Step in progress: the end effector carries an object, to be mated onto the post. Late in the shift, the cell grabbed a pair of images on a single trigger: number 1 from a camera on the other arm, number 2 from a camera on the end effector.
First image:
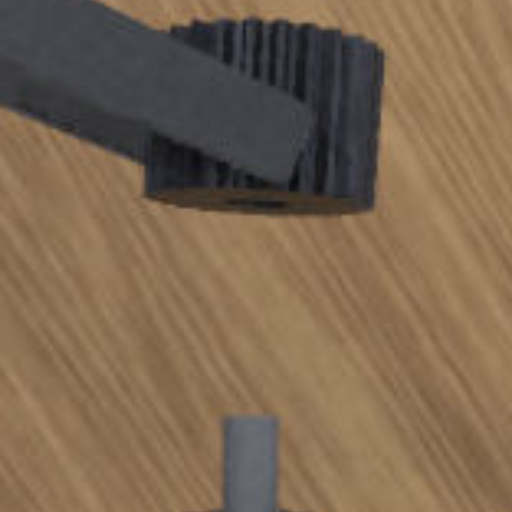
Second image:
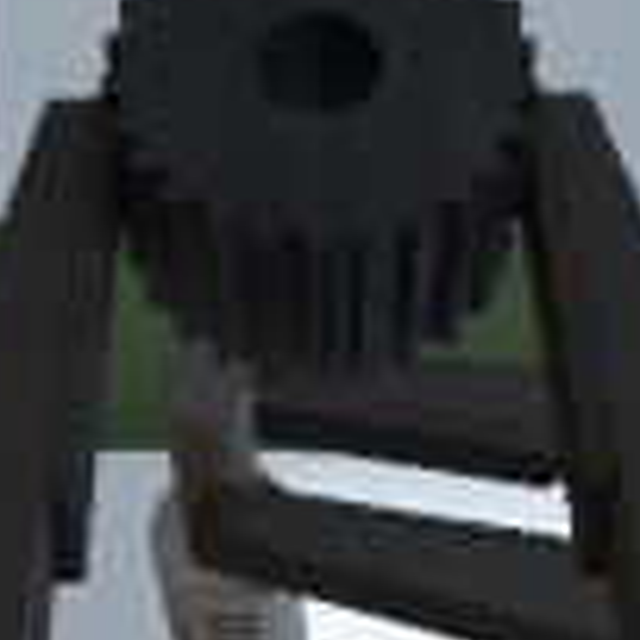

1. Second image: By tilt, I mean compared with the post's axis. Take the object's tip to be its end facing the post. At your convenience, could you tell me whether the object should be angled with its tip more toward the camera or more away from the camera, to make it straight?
Away

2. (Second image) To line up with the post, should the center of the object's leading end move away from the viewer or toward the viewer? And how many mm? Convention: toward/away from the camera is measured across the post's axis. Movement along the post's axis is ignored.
0.0 mm
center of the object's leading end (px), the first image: [258, 203]
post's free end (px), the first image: [250, 416]
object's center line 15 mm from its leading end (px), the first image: [265, 75]
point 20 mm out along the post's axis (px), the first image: [250, 263]
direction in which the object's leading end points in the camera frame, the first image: [-0.06, 0.99, 0.12]
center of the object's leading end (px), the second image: [319, 209]
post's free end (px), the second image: [201, 377]
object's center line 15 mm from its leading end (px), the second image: [319, 86]
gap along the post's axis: 26.3 mm
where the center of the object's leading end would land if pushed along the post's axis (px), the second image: [324, 365]
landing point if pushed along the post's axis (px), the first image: [257, 420]

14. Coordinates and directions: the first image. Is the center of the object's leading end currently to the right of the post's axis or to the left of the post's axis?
right

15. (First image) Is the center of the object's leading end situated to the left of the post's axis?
no
